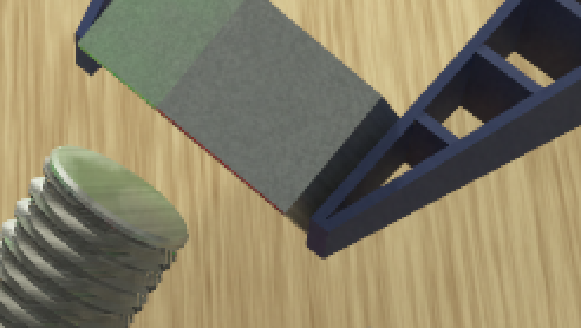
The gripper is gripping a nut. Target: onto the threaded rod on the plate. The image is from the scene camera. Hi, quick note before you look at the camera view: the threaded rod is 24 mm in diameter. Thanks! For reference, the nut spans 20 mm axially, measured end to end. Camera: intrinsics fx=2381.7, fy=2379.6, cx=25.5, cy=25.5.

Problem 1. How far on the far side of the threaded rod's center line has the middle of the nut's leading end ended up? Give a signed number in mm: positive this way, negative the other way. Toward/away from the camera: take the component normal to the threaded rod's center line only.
-2
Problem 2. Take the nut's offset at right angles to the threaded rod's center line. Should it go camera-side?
No.
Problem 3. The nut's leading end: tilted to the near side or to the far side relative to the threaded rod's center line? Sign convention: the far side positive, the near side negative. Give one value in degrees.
-15
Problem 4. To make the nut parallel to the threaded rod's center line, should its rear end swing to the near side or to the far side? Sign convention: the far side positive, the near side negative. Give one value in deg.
-15
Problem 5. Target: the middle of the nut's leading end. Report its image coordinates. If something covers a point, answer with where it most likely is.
(198, 145)
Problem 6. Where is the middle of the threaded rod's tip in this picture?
(122, 191)
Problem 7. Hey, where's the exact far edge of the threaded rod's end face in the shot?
(135, 173)
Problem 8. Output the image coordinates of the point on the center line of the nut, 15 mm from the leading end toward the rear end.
(267, 62)
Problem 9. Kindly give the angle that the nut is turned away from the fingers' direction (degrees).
21
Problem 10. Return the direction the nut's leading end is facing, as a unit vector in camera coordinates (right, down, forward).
[-0.64, 0.77, 0.00]
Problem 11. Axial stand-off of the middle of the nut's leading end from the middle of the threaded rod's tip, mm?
12 mm
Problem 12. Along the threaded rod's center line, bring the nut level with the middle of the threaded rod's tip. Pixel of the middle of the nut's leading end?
(150, 216)
